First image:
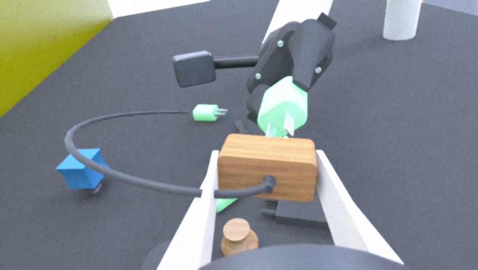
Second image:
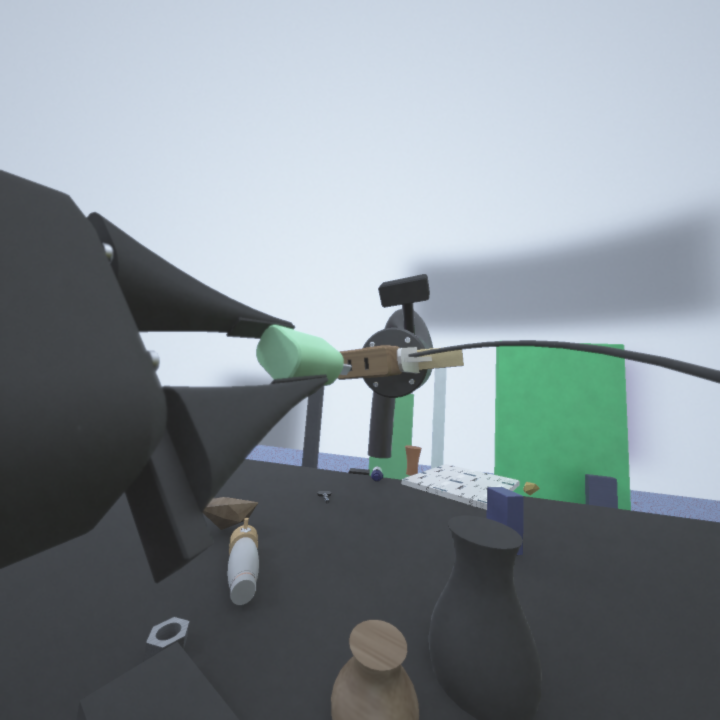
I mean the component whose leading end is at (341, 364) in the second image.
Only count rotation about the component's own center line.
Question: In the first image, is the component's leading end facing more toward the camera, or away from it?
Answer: toward
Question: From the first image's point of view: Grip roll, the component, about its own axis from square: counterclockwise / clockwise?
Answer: clockwise
